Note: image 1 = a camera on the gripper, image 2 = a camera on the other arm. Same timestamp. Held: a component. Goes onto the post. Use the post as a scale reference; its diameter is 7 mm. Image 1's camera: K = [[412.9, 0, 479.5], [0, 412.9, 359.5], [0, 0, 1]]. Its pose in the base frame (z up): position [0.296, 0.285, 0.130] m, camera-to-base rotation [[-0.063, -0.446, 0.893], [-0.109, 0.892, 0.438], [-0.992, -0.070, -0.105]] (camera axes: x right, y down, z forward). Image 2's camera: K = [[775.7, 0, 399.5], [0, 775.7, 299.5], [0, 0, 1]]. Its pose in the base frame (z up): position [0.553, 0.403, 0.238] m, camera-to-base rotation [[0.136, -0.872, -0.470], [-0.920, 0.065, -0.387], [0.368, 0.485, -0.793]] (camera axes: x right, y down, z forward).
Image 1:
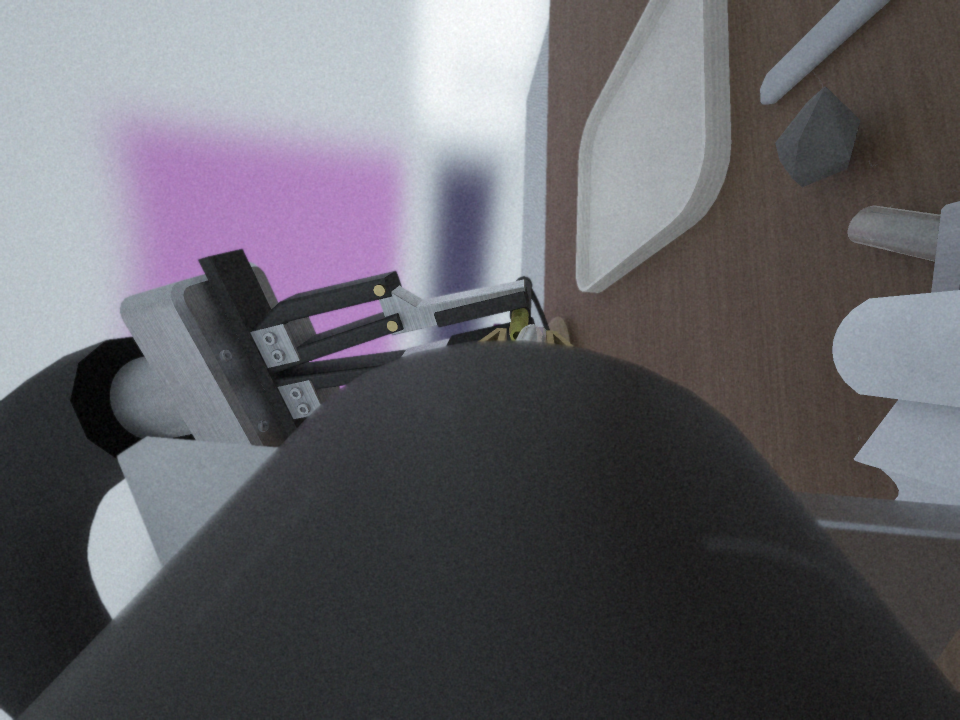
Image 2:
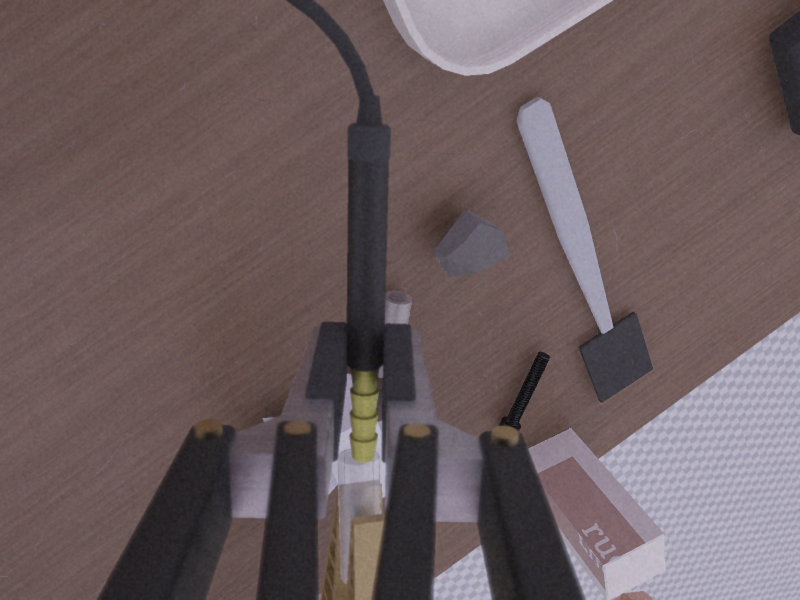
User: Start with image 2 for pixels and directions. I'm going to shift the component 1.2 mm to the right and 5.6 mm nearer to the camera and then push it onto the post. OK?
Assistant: No. Tilt the component's rear end 2 degrees to the left and 7 degrees further from the camera, pivoting on its leading end. Then make that move, and guide it straight on.
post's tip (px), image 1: (517, 335)
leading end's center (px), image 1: (534, 338)
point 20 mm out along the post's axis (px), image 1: (515, 357)
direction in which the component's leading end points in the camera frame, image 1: [0.25, -0.38, 0.89]
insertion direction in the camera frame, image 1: [0.12, -0.39, 0.91]
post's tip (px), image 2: (363, 456)
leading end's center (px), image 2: (358, 455)
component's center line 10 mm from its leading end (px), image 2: (359, 491)
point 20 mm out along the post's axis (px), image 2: (361, 526)
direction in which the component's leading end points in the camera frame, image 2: [-0.01, -0.98, -0.21]
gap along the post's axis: 2.9 mm
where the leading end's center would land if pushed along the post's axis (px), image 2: (358, 445)
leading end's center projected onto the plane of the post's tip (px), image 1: (534, 336)
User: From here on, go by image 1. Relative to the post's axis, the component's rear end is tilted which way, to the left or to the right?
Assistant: left
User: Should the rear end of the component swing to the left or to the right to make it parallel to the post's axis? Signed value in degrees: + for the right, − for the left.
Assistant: 8
